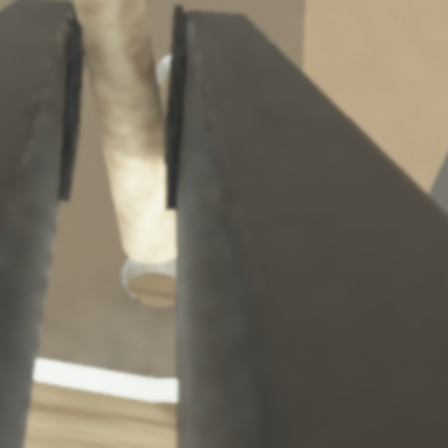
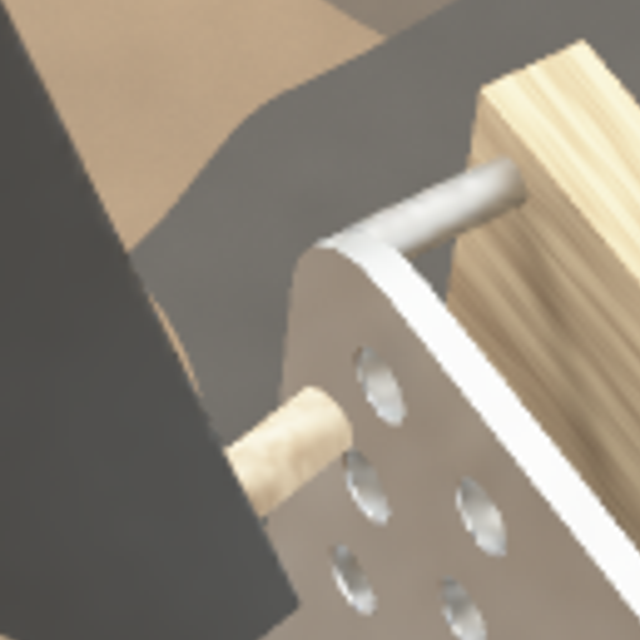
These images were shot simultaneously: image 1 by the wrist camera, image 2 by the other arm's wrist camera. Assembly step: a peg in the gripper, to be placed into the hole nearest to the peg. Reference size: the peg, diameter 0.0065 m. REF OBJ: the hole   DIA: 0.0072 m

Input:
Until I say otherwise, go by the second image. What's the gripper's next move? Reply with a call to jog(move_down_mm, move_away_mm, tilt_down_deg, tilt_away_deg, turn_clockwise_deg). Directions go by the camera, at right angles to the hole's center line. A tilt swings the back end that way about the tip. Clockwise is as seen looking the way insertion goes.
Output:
jog(-0.6, 0.7, -11, 4, 0)

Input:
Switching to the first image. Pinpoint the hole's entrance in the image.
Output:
(158, 277)

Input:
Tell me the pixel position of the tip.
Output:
(153, 240)

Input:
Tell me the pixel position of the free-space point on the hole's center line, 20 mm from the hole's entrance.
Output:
(171, 146)

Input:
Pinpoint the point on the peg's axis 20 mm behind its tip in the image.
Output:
(126, 96)

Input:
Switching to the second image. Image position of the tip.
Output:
(327, 418)

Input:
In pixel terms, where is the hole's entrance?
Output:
(379, 385)

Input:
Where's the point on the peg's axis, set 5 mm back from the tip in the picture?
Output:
(287, 449)

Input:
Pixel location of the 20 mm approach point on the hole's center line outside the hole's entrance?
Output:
(189, 478)

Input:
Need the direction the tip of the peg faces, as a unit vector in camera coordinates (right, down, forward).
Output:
[0.71, -0.58, 0.40]

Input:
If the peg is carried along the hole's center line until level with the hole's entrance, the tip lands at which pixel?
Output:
(384, 390)

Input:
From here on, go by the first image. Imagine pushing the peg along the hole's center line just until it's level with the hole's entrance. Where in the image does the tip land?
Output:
(150, 277)

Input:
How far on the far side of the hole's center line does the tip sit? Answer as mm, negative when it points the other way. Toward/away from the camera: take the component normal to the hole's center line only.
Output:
-0.3

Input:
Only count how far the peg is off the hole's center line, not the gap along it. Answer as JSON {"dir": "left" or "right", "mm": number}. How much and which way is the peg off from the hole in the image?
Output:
{"dir": "left", "mm": 0.9}

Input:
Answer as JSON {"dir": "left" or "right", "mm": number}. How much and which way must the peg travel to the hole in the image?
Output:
{"dir": "right", "mm": 0.9}
